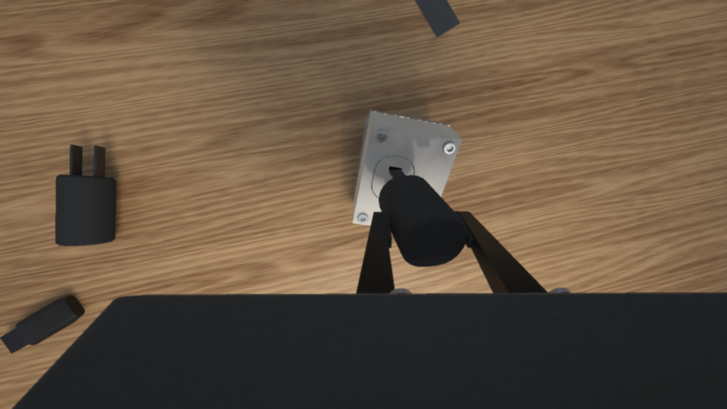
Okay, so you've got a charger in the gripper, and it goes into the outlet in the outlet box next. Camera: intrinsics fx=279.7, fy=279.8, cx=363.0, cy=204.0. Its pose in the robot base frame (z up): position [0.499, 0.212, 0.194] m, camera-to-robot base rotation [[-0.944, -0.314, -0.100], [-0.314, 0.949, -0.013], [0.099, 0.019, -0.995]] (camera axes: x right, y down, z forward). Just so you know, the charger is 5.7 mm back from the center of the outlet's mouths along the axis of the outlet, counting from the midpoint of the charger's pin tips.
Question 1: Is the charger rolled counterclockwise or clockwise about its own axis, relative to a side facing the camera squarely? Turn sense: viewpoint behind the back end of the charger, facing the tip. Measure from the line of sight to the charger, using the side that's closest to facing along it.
clockwise
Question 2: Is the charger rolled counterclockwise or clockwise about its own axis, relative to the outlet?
counterclockwise
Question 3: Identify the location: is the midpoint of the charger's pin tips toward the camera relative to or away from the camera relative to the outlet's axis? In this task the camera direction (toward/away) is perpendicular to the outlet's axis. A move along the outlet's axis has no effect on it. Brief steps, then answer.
Tip at (394, 181), outlet at (392, 179)
Gap along the axis ≈ 5.7 mm
Pushed straight in, it lands at (393, 177)
Its miss has a component of 2.0 px toward the camera
Scale that way ≈ 1.6 px/mm
Offset = 2.0 / 1.6 = 1.2 mm
So: toward
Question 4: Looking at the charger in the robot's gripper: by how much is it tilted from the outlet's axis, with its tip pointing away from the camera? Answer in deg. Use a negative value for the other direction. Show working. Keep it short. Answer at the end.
Tip at (394, 181)
50 mm back along its center line: (428, 232)
If it were straight, that would be at (407, 239)
The difference has a component of 0.9 px toward the camera
At about 2.03 px/mm, that's 0.9 / 2.03 = 0.4 mm
Its back end leans asin(0.4 / 50) = 0° that way
So: 0
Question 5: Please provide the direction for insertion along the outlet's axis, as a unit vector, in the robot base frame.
[0.08, -0.50, -0.86]
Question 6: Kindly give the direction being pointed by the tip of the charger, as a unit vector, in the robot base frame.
[0.22, -0.40, -0.89]
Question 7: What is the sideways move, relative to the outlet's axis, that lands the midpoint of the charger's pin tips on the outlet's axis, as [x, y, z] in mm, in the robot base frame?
[-0.2, 1.2, -0.7]
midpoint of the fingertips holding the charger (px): (420, 215)
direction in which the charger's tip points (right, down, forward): [-0.17, -0.46, 0.87]
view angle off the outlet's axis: 27°
